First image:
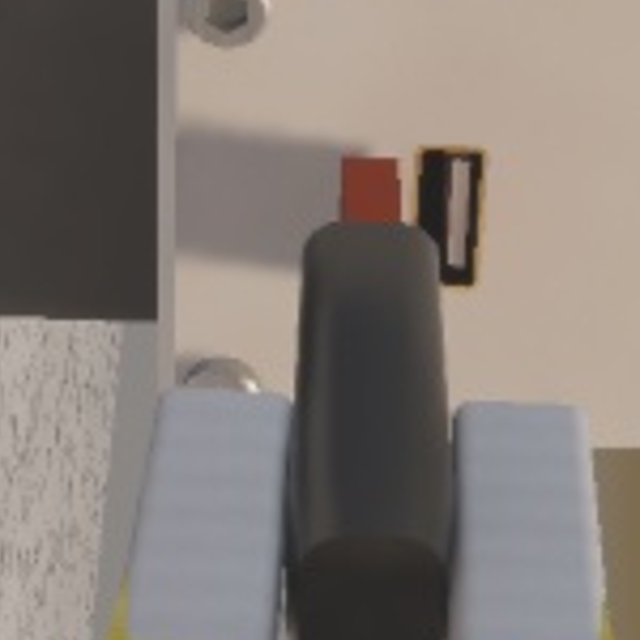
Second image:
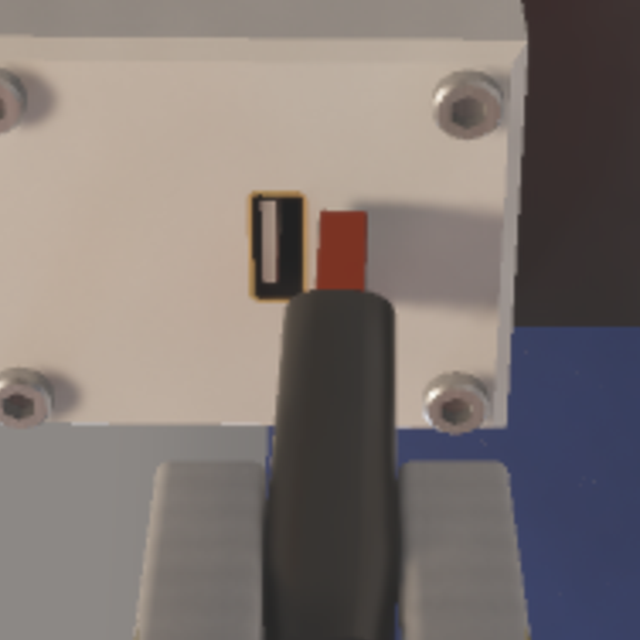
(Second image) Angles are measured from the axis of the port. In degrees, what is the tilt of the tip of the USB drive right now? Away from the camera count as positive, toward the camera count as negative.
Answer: -2°
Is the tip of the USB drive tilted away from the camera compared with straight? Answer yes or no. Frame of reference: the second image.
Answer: no
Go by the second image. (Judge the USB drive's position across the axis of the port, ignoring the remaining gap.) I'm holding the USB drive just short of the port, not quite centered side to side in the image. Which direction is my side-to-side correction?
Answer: Leftward.
